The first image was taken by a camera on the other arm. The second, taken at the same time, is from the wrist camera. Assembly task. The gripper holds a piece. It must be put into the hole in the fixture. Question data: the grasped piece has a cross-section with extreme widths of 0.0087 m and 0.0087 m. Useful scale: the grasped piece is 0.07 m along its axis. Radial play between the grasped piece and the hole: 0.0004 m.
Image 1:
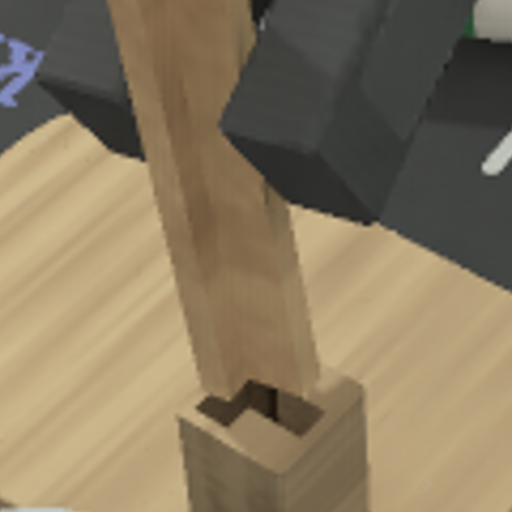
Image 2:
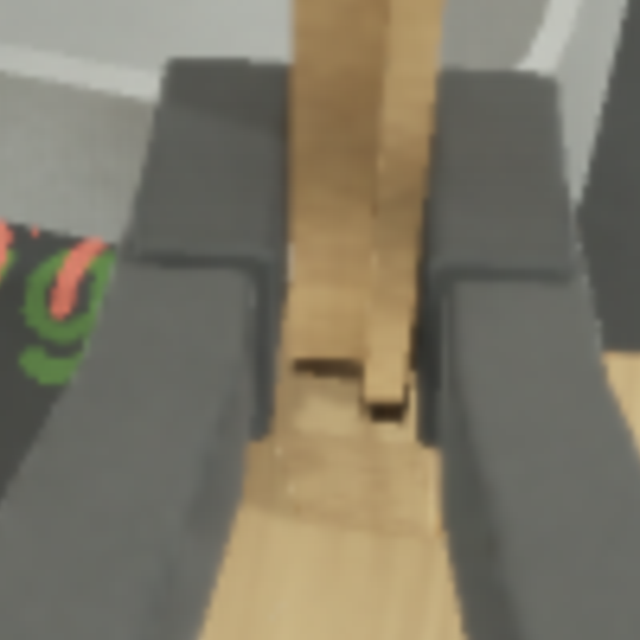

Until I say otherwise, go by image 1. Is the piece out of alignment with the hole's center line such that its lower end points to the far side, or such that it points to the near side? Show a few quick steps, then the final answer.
If it were straight, the piece would be seen about 42° from end-on
It's seen about 47° from end-on
Its top leans 47 - 42 = 5° to the far side, so its lower end points to the near side
=> Near side

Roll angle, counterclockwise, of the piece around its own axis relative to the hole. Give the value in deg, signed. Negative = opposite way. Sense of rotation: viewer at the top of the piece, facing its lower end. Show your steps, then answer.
Across its lower end, its midline runs from (229, 359) to (313, 387)
Matched to the hole, that would run from (233, 355) to (309, 391)
So it's rolled about 7° counterclockwise
=> 7

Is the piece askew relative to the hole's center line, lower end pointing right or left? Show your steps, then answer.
Lower end at (270, 373)
30 mm back along its center line: (212, 97)
If it were straight, that would be at (248, 113)
The difference has a component of 34.8 px left
At about 12.96 px/mm, that's 34.8 / 12.96 = 2.7 mm
Its top leans asin(2.7 / 30) = 5° that way, so its lower end points right
=> Right
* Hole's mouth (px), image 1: (270, 399)
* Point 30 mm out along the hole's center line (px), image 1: (248, 146)
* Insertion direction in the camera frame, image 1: [0.07, 0.71, 0.70]
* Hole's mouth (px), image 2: (354, 357)
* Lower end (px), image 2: (348, 342)
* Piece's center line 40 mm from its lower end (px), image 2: (361, 87)
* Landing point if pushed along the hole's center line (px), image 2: (352, 360)
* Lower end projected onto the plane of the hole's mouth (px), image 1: (273, 399)

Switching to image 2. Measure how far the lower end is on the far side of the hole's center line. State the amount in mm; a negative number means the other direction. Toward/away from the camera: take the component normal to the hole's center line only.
-0.1
